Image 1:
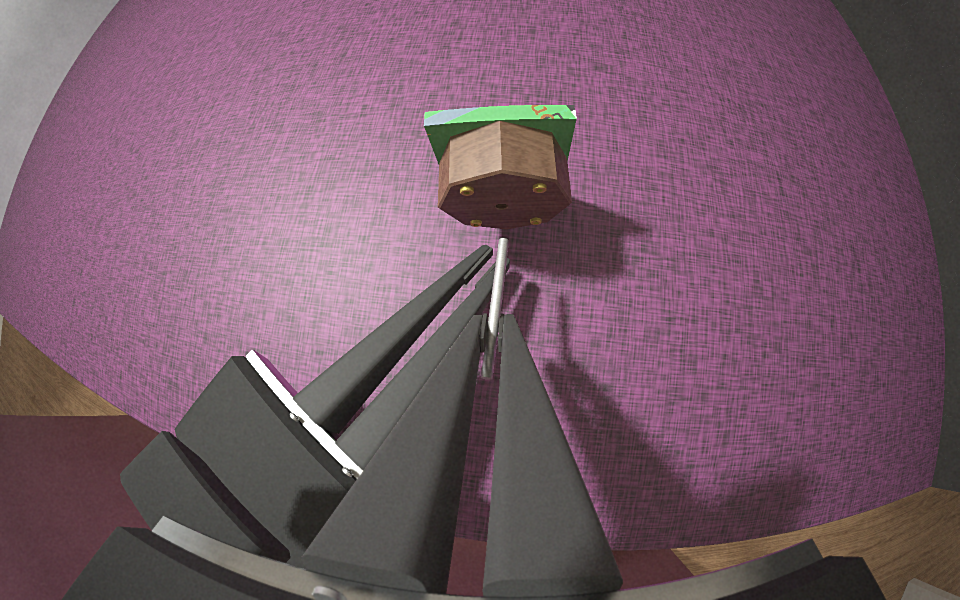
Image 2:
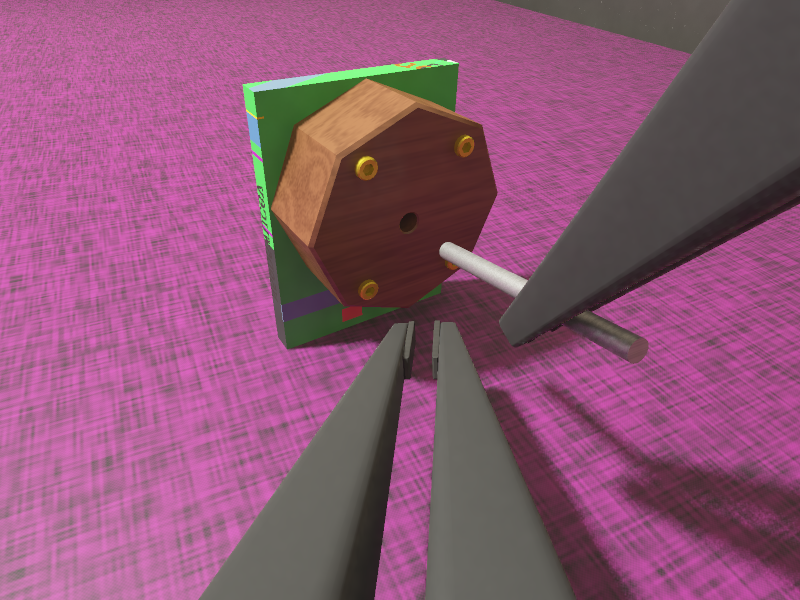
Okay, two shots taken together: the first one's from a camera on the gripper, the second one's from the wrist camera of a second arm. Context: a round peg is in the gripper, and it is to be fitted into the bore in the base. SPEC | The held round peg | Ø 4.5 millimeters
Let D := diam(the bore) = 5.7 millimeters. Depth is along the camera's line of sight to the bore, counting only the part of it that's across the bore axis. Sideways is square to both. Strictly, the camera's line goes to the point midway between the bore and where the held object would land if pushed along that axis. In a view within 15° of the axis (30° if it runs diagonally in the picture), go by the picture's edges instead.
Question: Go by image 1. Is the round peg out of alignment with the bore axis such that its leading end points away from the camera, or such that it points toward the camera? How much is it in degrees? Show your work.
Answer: If it were straight, the round peg would be seen about 70° from end-on
It's seen about 57° from end-on
Its tail end leans 70 - 57 = 13° toward the camera, so its leading end points away from the camera
Answer: away, 13 degrees
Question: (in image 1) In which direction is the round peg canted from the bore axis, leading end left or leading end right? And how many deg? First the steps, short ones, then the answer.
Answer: Leading end at (503, 240)
50 mm back along its center line: (490, 349)
If it were straight, that would be at (506, 354)
The difference has a component of 15.3 px left
At about 2.47 px/mm, that's 15.3 / 2.47 = 6.2 mm
Its tail end leans asin(6.2 / 50) = 7° that way, so its leading end points right
Answer: right, 7 degrees
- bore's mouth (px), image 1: (501, 206)
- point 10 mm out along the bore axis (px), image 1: (502, 226)
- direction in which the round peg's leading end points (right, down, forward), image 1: [0.13, -0.91, 0.39]
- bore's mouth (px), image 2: (409, 223)
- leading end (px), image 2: (447, 250)
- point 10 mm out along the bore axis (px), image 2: (430, 238)
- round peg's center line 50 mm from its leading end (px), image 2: (587, 324)
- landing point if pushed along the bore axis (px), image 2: (410, 223)
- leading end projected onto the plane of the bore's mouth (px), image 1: (502, 207)
